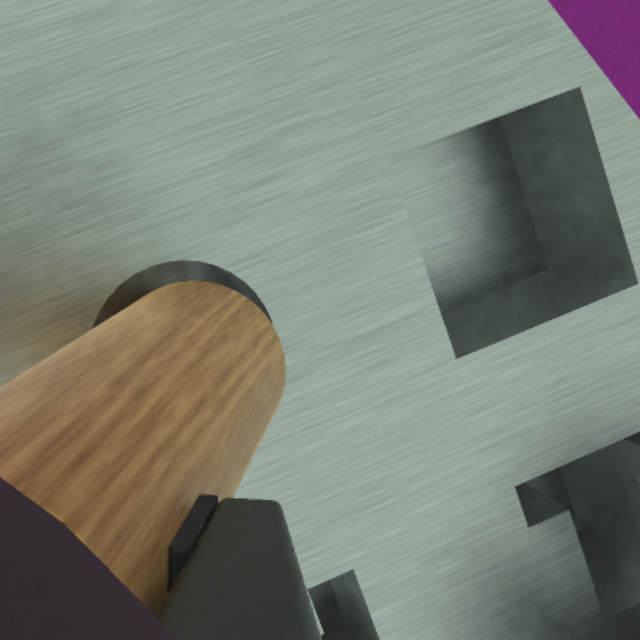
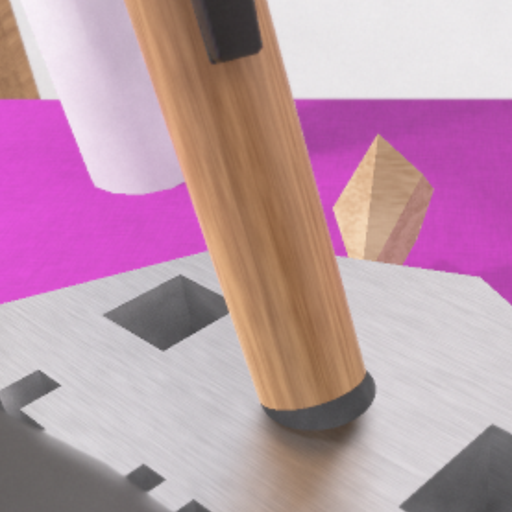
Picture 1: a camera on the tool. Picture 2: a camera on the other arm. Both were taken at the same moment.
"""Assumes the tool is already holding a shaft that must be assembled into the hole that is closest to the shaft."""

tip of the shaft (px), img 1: (197,369)
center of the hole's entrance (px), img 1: (184,354)
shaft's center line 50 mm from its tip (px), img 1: (130,443)
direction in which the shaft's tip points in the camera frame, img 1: [0.05, -0.19, 0.98]
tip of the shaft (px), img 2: (312,383)
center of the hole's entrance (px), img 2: (318,391)
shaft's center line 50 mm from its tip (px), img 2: (260,210)
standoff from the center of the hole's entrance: 5 mm
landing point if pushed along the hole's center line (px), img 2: (314,396)
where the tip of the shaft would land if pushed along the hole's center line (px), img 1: (193,365)
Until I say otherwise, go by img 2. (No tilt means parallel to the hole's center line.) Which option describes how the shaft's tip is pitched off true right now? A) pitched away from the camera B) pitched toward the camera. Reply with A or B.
B
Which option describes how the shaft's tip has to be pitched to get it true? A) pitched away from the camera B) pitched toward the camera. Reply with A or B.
A
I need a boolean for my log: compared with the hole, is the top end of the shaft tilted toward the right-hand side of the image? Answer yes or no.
no
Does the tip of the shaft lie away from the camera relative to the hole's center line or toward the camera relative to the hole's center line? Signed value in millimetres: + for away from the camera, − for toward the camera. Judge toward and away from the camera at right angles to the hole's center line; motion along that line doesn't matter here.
-2
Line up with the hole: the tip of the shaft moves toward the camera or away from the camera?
away
